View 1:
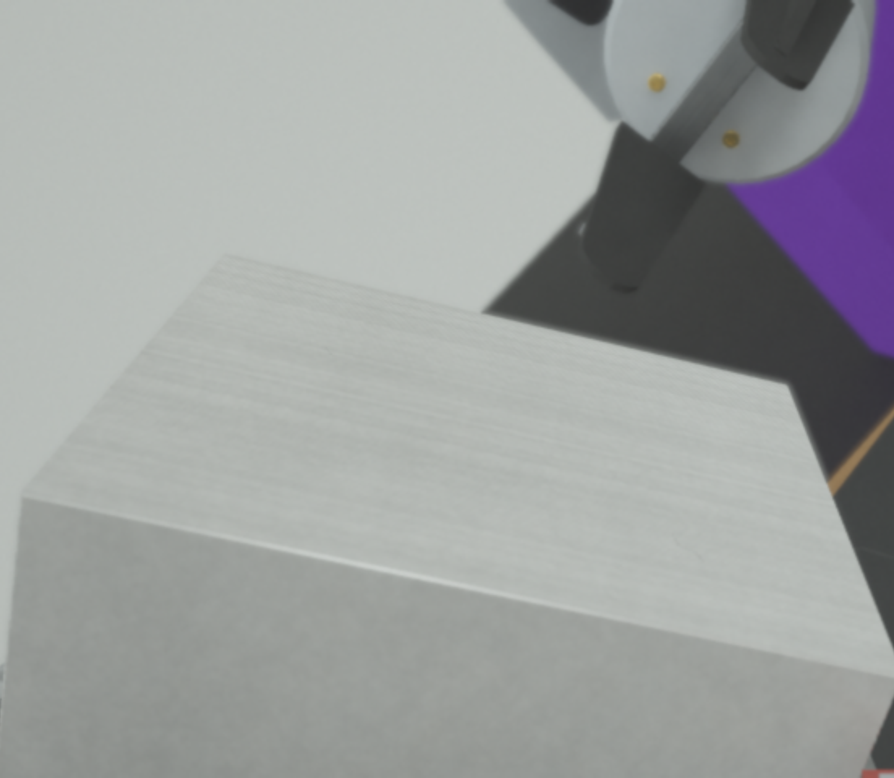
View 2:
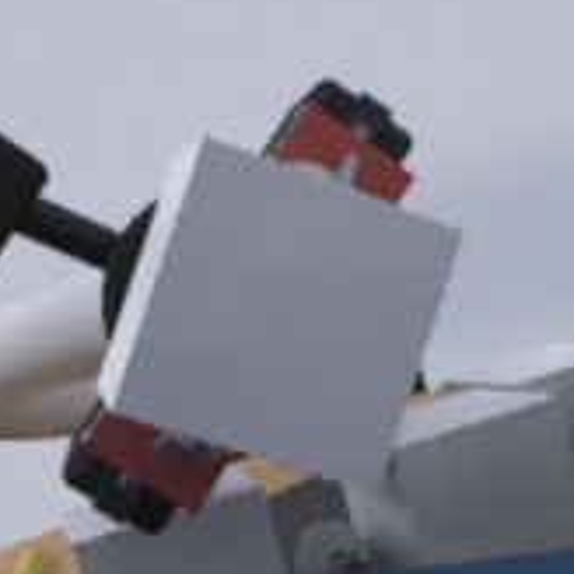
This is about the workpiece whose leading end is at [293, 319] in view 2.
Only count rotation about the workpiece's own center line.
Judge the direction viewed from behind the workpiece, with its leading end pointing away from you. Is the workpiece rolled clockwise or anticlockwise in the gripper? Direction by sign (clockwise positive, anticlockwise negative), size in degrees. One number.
15
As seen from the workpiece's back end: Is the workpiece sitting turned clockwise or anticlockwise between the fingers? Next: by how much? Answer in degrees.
clockwise, 15°
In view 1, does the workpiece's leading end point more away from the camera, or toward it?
away
